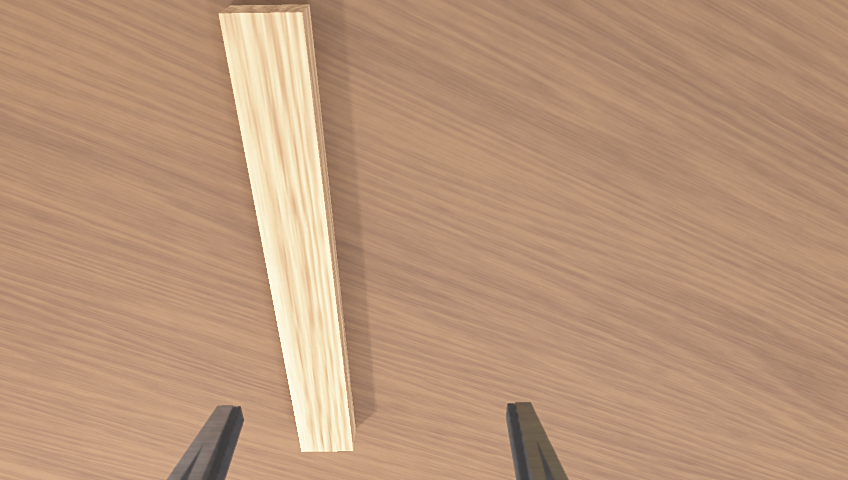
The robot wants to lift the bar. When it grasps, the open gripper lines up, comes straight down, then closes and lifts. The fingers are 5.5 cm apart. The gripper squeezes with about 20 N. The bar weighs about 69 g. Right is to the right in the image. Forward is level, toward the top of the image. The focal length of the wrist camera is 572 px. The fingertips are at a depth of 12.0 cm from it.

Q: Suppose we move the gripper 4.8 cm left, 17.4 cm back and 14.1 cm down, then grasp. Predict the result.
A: It's held firmly, and lifts cleanly.
